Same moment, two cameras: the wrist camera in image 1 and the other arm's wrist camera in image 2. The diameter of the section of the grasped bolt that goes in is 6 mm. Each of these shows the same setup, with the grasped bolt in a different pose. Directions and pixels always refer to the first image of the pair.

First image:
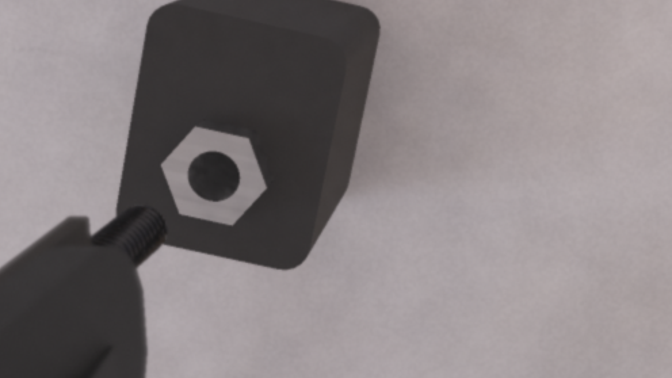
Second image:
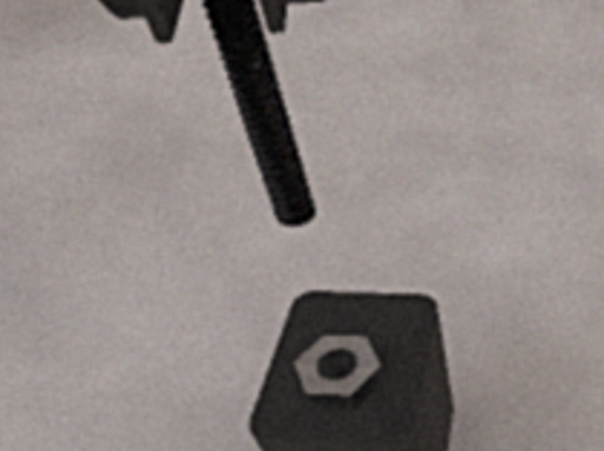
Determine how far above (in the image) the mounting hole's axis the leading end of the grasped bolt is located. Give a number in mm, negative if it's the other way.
3
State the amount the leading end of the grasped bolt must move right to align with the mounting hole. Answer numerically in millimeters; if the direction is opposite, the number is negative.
-1
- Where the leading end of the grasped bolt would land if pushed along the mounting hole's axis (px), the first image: [219, 158]

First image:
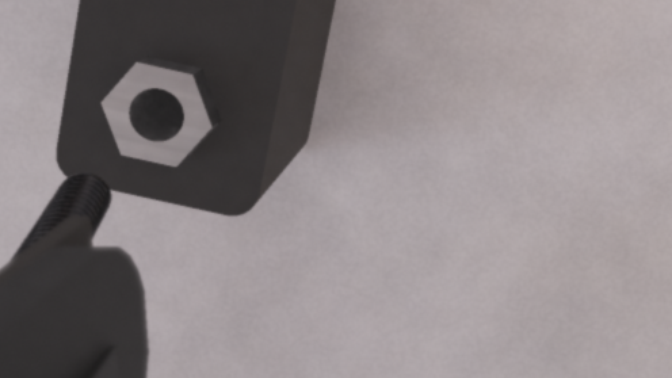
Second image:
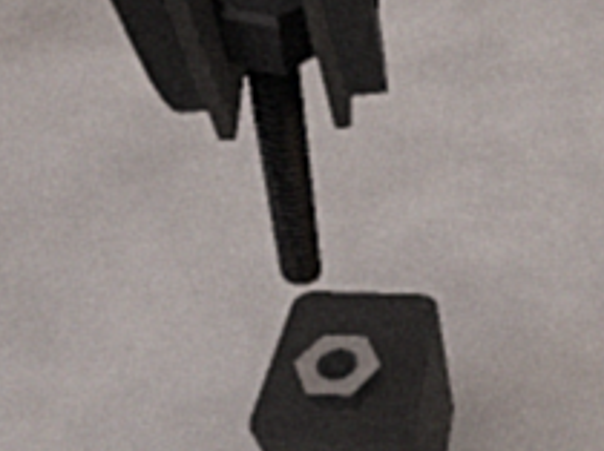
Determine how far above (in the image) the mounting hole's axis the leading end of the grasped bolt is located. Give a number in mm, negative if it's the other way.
-4
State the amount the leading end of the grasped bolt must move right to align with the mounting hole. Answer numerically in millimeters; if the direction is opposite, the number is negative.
0
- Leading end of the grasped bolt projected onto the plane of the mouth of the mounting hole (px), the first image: [160, 140]

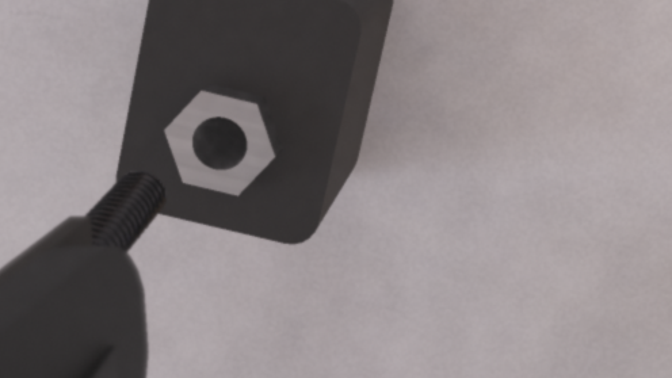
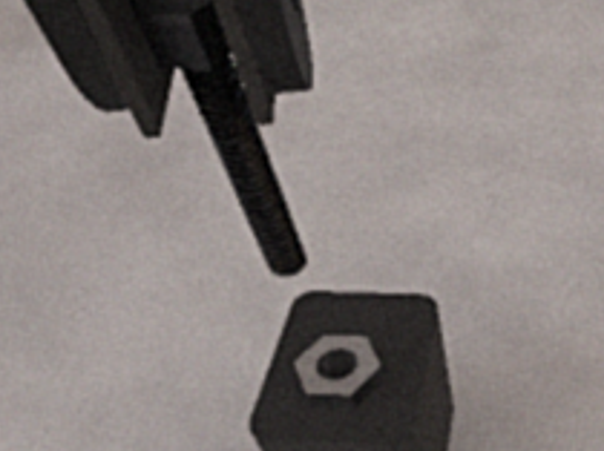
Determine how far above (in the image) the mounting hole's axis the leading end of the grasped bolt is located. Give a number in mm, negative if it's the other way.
0
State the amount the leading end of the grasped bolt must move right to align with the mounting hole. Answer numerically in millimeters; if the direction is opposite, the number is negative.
2
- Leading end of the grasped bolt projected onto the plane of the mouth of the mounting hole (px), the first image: [204, 140]
